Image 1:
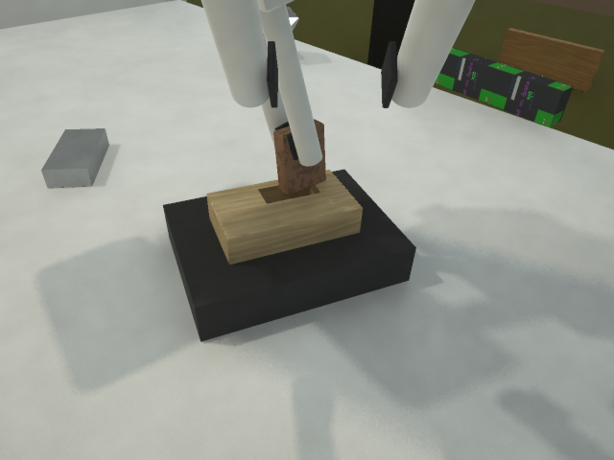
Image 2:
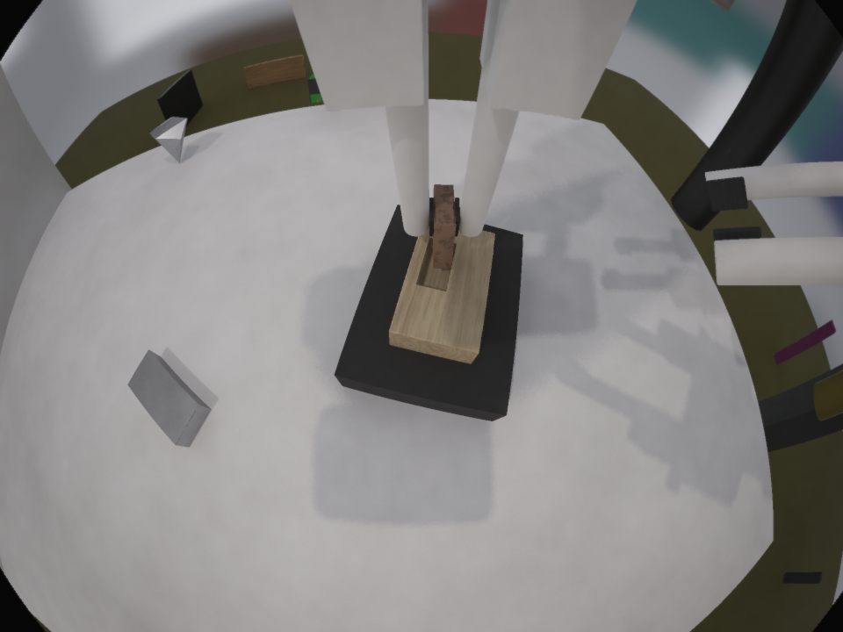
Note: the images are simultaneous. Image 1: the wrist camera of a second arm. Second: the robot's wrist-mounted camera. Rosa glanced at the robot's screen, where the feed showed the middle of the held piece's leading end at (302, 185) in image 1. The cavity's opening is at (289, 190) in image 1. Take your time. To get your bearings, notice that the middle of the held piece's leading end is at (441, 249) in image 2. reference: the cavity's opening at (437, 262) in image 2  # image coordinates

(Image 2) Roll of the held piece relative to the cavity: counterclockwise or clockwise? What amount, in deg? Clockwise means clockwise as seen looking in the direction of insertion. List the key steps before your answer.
Across its lower end, its midline runs from (434, 249) to (448, 249)
Matched to the cavity, that would run from (434, 247) to (448, 250)
So it's rolled about 12° counterclockwise
Final answer: Counterclockwise, 12°
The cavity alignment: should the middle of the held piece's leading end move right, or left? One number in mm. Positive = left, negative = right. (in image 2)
0.8
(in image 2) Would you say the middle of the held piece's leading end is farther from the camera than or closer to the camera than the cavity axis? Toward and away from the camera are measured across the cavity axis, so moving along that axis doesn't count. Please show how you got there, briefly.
Image 2: lower end at (441, 249), cavity at (437, 262)
Image 1: lower end at (302, 185), cavity at (289, 190)
Let g be the gap along the axis, d the offset away from image 2's camera, and s the offset to the right in image 2
s ≈ 0.8 mm
In image 2 it looks 7.2 mm out along the axis: 0.59 g + 0.8 d = 7.2
In image 1 it looks 7.1 mm across the axis (right is positive): 0.92 d + 0.39 s = 7.1
Solving: g = 2.2 mm, d = 7.4 mm
Final answer: Farther
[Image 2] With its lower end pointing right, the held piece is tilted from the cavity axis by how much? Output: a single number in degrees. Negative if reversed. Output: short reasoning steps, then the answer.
Lower end at (441, 249)
30 mm back along its center line: (444, 206)
If it were straight, that would be at (451, 205)
The difference has a component of 6.5 px left
At about 2.41 px/mm, that's 6.5 / 2.41 = 2.7 mm
Its top leans asin(2.7 / 30) = 5° that way, so its lower end points right
Final answer: 5
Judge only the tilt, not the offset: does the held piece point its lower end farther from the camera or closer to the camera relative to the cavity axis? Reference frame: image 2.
Farther
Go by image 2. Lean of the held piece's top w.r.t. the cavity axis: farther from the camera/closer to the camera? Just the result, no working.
Closer
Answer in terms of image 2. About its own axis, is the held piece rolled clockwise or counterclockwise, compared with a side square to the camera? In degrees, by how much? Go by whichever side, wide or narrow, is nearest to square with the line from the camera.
Counterclockwise, 3°
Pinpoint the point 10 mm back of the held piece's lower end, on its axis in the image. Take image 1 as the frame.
(301, 168)
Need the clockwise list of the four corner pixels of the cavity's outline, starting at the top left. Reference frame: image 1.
(257, 189), (309, 178), (320, 192), (266, 203)
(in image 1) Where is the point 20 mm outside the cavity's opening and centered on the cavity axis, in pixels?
(289, 157)
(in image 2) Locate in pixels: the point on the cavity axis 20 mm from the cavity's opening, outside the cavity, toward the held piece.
(442, 236)
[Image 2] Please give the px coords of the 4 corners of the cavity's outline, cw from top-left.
(429, 237), (456, 243), (446, 291), (415, 284)
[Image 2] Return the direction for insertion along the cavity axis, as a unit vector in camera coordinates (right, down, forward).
[-0.10, 0.44, 0.89]
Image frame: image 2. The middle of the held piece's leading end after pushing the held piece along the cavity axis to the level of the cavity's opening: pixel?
(441, 251)
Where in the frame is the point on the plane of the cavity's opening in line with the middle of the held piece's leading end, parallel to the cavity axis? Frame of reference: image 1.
(302, 188)
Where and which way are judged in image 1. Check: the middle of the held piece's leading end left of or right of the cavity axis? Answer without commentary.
Right
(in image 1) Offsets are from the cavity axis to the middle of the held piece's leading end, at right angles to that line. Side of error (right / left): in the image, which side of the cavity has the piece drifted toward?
Right
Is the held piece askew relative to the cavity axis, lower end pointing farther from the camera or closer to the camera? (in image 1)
Closer
